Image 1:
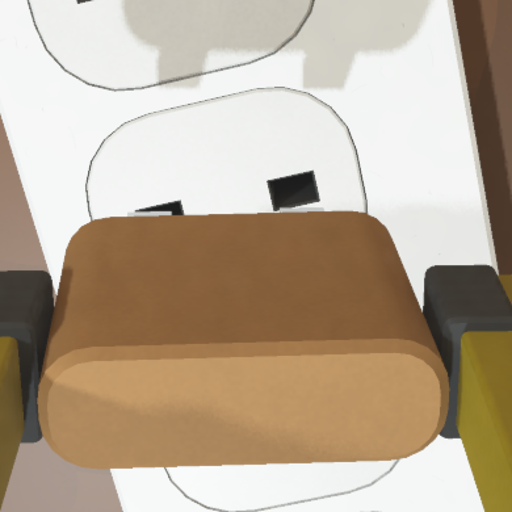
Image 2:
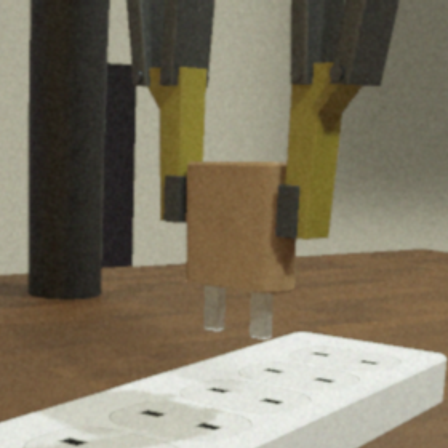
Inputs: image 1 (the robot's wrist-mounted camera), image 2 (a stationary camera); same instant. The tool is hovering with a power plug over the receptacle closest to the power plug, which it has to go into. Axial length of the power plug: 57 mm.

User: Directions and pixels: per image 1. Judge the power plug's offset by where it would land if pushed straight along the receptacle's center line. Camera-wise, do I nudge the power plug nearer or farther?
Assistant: farther

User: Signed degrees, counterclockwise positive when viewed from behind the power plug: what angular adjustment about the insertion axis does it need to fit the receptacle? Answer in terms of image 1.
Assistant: +12

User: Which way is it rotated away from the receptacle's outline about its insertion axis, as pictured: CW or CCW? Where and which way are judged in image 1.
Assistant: CW

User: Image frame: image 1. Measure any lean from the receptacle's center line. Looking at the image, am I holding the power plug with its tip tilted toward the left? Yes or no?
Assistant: Yes

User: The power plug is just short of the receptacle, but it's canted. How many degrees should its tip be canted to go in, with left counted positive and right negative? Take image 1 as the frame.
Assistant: -2°

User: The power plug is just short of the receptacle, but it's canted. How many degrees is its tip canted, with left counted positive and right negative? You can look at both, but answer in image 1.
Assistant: +2°
